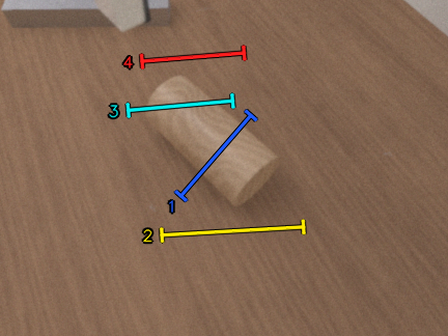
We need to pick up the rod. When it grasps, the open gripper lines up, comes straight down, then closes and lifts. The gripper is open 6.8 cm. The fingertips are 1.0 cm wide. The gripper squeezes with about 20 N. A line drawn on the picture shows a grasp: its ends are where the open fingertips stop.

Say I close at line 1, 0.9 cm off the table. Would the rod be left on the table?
No.
